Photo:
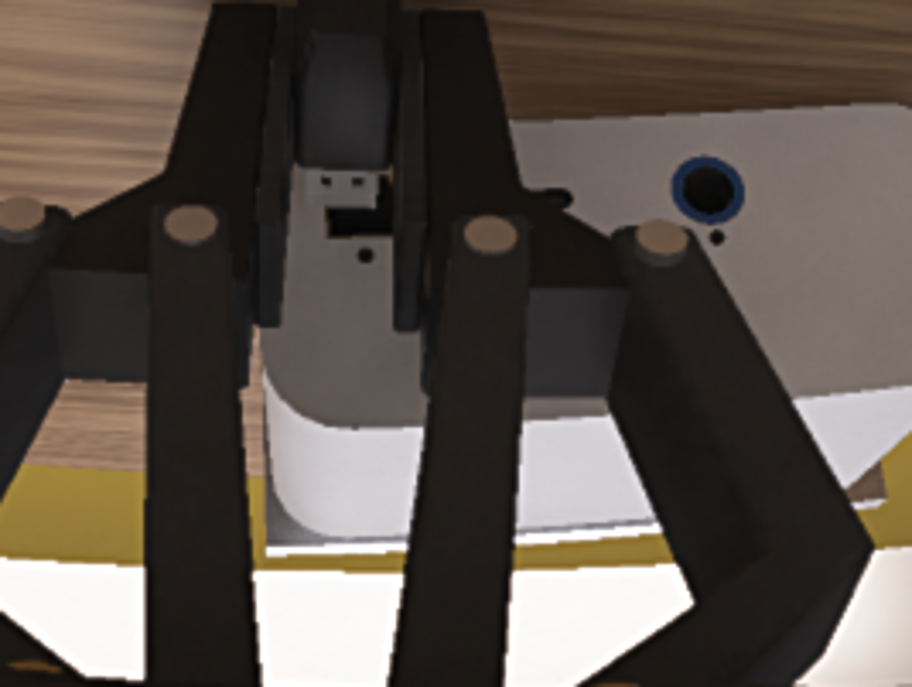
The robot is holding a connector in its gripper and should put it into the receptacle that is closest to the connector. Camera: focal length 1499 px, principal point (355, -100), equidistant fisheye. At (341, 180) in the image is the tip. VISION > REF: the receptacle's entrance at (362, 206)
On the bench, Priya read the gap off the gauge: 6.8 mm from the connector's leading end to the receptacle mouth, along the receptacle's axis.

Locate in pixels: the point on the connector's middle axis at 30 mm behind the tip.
(348, 23)
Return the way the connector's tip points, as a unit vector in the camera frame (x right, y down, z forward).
[-0.03, 0.67, 0.74]
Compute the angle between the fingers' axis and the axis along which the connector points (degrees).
72 degrees
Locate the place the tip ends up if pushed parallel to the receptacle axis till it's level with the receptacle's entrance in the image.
(340, 206)
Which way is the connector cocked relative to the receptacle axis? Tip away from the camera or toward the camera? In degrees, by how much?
Toward, 5 degrees
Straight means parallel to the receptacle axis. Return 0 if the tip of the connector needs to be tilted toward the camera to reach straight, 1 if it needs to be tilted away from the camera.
1
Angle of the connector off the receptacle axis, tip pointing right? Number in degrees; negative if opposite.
0
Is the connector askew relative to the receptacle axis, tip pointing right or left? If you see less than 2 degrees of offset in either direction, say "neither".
neither
